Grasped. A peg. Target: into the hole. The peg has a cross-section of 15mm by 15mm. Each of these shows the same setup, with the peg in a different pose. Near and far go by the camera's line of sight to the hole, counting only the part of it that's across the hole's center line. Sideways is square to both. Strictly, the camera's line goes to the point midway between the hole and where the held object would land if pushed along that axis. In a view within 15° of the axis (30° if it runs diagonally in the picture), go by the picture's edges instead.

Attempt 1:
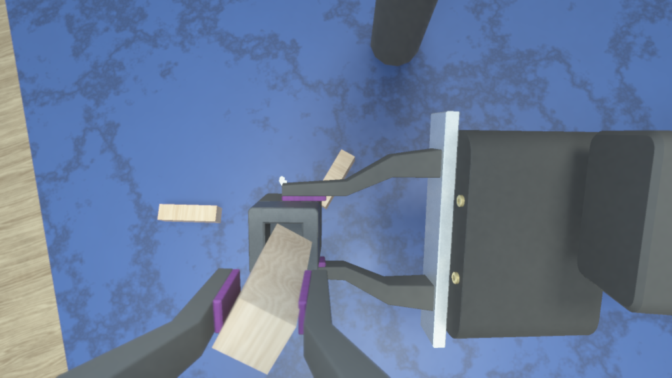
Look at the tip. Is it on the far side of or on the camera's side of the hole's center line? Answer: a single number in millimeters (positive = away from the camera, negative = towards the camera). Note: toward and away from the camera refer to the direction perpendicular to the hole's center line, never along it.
-1.5
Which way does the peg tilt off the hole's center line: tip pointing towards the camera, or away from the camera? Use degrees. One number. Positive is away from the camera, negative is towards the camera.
-3.7
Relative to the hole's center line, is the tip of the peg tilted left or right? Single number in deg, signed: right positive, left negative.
-1.9
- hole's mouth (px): x=283, y=242
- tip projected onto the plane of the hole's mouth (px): x=289, y=241

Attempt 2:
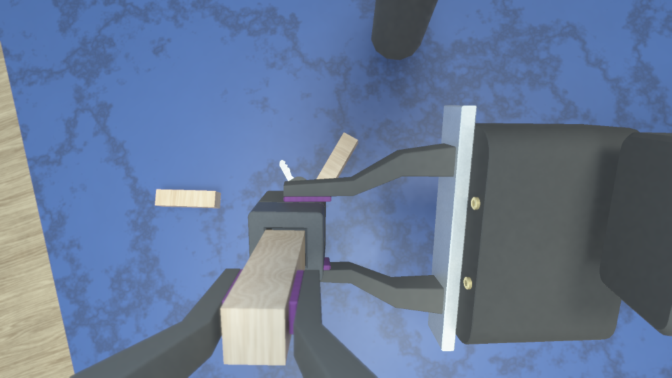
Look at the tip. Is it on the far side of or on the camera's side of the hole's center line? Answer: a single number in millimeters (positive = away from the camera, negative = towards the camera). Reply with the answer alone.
0.0
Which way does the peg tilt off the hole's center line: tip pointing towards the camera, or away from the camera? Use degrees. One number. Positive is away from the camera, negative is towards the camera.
0.0
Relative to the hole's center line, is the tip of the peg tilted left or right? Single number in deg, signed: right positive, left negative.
0.0
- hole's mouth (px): x=285, y=248
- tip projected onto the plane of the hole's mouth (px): x=285, y=248
